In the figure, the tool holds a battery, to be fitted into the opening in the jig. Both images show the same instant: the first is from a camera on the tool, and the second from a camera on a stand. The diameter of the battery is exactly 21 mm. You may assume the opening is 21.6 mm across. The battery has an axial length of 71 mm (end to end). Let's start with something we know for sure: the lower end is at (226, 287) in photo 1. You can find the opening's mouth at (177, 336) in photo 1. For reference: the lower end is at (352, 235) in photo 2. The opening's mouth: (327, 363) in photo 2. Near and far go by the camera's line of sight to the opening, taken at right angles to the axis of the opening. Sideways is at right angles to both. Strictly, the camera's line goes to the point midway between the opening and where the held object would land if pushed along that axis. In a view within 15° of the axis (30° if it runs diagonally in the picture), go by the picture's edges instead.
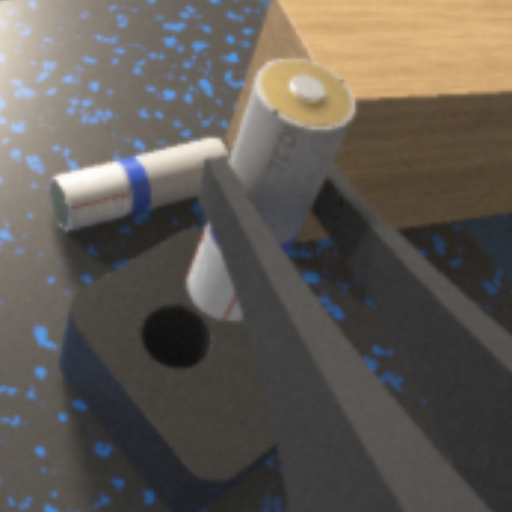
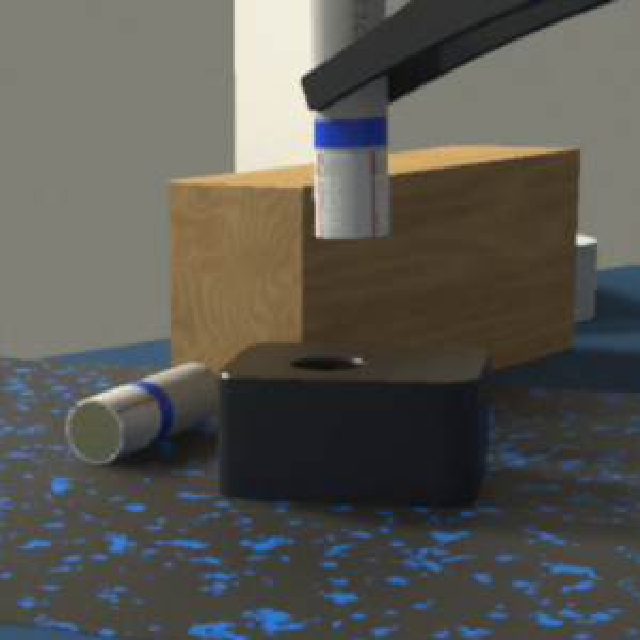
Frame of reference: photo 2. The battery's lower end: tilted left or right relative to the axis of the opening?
Right

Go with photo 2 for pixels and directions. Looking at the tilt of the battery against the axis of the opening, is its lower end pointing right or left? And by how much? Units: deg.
Right, 2°

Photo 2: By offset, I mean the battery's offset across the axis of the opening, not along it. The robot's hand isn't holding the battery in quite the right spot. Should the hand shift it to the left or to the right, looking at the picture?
It should shift it to the left.

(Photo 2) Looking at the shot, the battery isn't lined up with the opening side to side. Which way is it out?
Right

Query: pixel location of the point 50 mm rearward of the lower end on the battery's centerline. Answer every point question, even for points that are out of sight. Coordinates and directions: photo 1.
(280, 159)

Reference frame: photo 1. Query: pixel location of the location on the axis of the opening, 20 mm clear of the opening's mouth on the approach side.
(192, 303)

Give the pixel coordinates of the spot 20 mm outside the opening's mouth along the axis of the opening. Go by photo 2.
(328, 295)

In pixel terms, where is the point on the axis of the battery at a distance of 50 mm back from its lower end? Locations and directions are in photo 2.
(349, 57)

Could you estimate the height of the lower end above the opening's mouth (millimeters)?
37 mm

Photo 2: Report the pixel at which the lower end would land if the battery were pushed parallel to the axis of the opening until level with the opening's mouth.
(351, 363)

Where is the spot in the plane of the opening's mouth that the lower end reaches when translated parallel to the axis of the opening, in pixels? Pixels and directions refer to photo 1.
(193, 352)

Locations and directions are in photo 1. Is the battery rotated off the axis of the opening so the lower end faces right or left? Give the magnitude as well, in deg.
Right, 1°
